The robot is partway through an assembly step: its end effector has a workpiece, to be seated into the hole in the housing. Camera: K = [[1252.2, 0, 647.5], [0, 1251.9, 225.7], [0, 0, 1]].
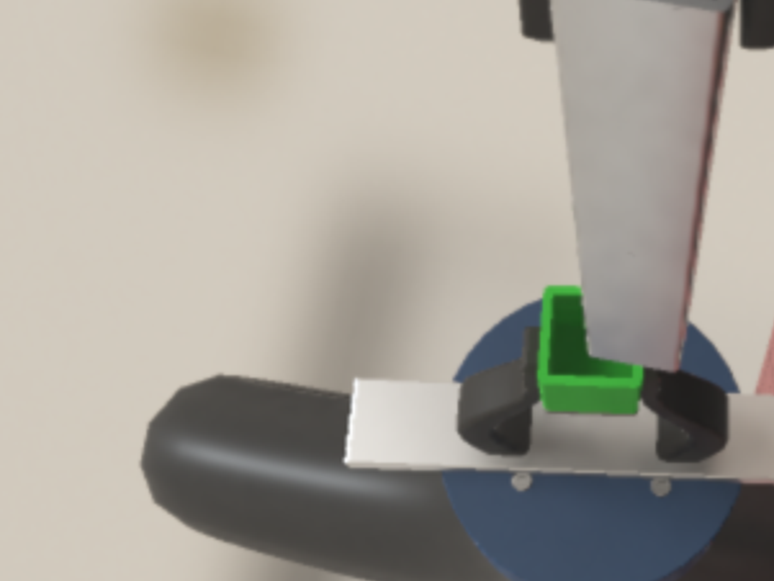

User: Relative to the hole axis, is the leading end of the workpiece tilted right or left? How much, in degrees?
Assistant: 1° right
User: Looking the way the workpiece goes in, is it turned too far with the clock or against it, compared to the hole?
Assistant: With it
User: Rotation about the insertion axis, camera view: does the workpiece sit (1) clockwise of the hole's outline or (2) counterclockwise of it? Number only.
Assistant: 1
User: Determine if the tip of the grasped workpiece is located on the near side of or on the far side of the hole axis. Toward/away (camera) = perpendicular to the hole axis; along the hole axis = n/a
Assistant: Near side
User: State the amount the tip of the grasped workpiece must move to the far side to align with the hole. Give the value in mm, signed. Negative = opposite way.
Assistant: 5.3
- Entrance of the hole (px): (592, 335)
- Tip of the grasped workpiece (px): (641, 320)
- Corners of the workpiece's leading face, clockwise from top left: (605, 269), (694, 285), (678, 372), (586, 355)
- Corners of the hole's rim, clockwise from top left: (552, 293), (635, 297), (632, 378), (547, 374)
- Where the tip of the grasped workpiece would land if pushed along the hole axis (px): (636, 365)
